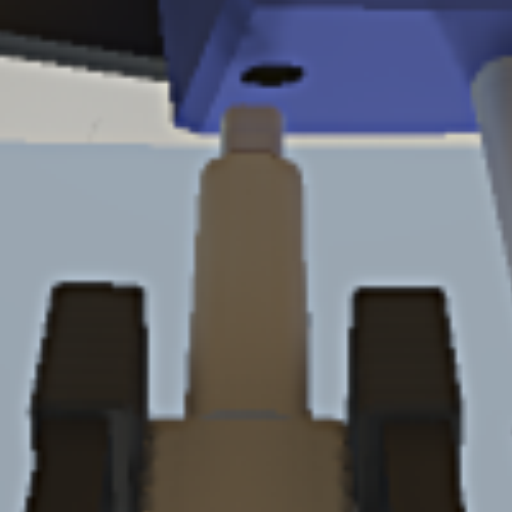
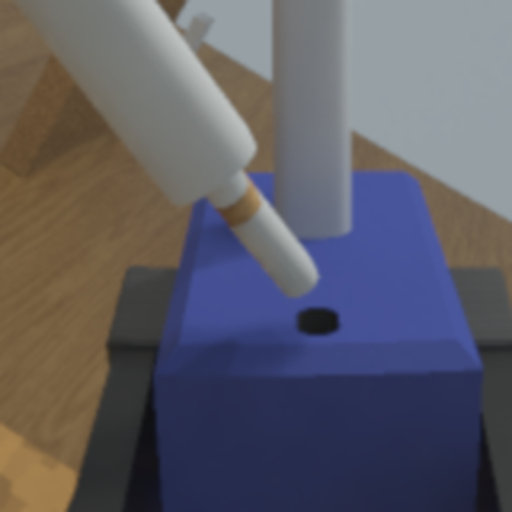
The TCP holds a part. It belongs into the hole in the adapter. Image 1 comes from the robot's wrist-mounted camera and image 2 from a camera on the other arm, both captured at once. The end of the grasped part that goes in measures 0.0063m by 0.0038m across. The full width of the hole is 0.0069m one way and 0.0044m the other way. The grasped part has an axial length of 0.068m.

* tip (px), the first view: (252, 119)
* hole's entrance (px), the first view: (272, 75)
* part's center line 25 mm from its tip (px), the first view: (250, 250)
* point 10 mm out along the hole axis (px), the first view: (285, 159)
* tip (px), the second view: (298, 277)
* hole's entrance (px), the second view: (317, 321)
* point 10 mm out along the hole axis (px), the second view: (317, 228)
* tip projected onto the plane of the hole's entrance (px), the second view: (299, 336)
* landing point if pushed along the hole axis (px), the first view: (244, 66)

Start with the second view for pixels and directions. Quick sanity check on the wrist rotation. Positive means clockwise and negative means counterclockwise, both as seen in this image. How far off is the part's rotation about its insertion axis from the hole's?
-11°

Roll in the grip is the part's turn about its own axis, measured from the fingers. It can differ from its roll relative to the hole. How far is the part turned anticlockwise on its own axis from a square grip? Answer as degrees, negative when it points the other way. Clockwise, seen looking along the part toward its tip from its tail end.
0

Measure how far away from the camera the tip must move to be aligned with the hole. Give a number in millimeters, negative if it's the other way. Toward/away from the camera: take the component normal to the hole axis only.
3.5

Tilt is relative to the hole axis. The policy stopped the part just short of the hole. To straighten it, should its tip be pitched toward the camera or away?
Its tip should be pitched toward the camera.

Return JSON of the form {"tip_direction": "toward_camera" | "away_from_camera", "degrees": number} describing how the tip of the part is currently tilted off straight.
{"tip_direction": "away_from_camera", "degrees": 17}

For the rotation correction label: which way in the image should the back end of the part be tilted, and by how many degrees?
Right, 31°

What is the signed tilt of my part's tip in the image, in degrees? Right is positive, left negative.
31°

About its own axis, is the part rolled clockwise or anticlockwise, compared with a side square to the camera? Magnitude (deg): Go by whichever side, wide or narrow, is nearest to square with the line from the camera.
7° clockwise
